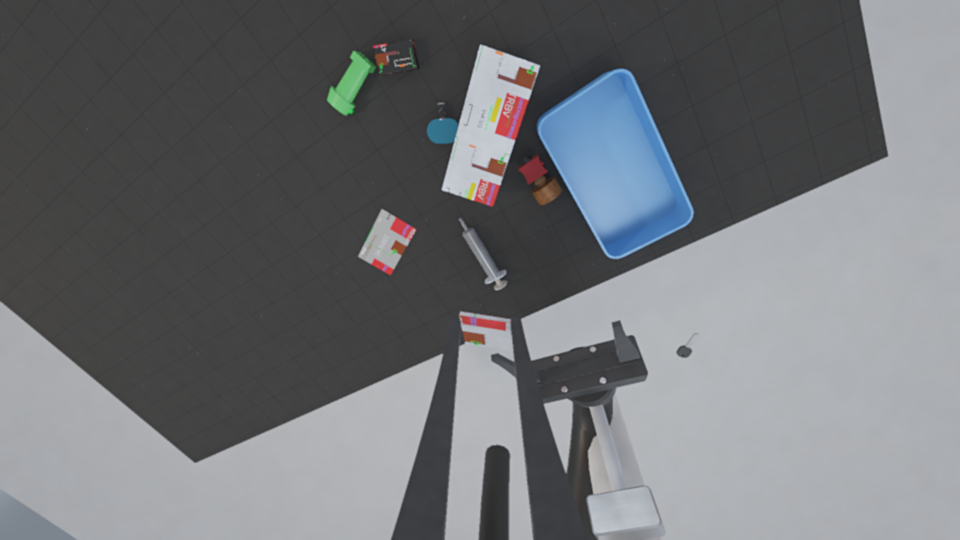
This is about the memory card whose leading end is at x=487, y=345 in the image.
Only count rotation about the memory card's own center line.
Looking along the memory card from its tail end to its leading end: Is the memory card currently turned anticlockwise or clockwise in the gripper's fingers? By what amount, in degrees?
12° clockwise
